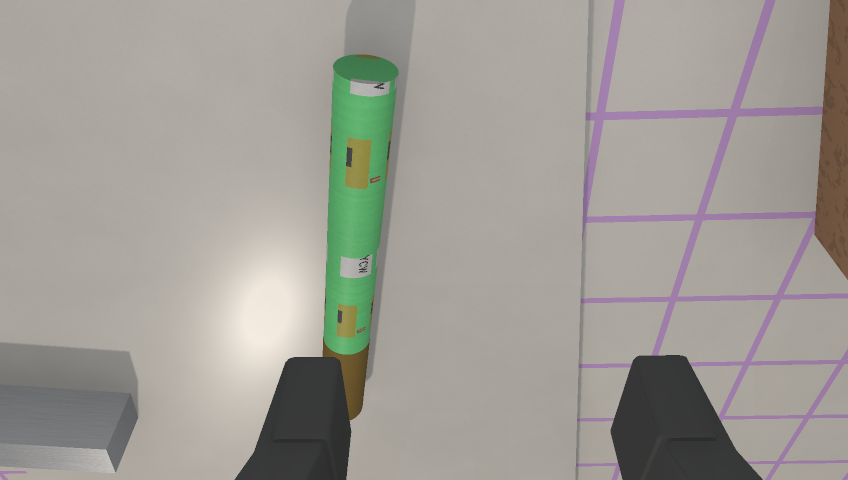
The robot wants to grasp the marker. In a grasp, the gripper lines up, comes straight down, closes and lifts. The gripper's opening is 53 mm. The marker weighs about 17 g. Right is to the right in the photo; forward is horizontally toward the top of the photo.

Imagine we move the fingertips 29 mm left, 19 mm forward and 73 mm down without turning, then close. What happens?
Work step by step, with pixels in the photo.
Open fingertips: [257, 121] and [459, 120]
Their height above the table: 6 mm
Way in: clear.
The fingers overlap it by 10 mm from their tips.
Width at the pads: 18 mm
Once gripped, the pads press on it head-on.
Weight: about 17 g
Center of mass: [351, 275], 55 mm horizontally from the middle of where it's gripped
The pads can hold that.
Answer: It's held firmly, and lifts cleanly.

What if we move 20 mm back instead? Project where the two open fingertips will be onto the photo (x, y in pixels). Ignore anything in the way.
[353, 455] and [601, 454]

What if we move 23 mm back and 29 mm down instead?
[365, 353] and [574, 352]
